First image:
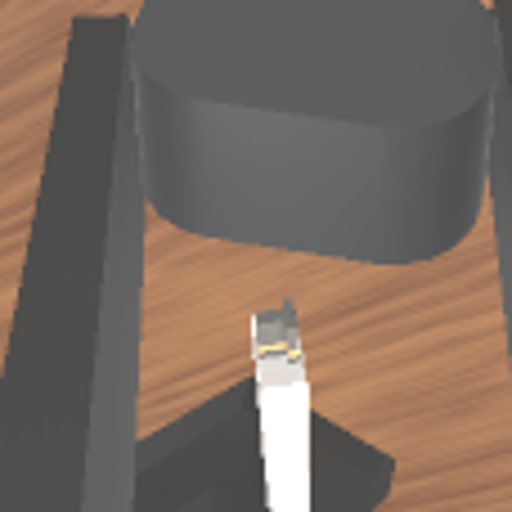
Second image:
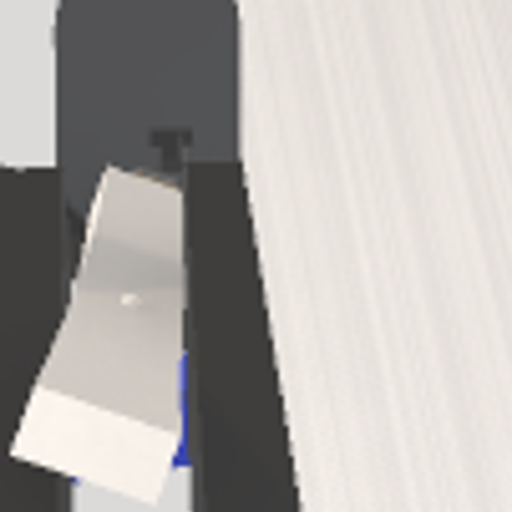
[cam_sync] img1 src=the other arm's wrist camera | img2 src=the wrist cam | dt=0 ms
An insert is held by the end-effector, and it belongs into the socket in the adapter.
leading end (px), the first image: [275, 315]
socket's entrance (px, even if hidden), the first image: [259, 142]
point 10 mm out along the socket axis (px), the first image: [259, 220]
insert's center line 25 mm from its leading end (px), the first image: [287, 493]
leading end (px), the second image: [150, 193]
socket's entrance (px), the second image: [172, 150]
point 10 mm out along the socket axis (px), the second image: [175, 181]
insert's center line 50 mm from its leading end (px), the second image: [105, 399]
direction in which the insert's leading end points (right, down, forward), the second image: [-0.01, -0.10, 0.99]
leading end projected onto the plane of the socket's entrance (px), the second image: [145, 130]
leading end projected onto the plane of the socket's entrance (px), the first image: [275, 167]

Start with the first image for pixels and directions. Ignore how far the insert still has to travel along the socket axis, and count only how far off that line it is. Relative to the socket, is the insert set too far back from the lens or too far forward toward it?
Too far forward toward the lens, 3.0 mm.

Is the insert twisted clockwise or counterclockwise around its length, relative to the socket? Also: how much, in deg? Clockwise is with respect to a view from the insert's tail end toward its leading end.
Unclear from this view: probably between 26° clockwise and 6° counterclockwise. I'd look again from closer, or from another side.

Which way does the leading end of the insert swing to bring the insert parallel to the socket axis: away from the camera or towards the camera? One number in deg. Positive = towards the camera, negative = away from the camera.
5

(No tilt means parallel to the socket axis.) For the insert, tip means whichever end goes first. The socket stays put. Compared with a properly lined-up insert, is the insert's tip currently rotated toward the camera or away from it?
The tip is rotated 5° away from the camera.

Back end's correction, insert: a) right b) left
b

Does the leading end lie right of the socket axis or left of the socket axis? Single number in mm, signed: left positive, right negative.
-1.4

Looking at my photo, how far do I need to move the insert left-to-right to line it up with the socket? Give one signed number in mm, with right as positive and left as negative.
-1.4 mm

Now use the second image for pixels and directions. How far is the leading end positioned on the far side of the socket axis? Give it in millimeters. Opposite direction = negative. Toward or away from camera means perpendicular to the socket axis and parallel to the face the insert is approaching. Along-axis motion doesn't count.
-2.3
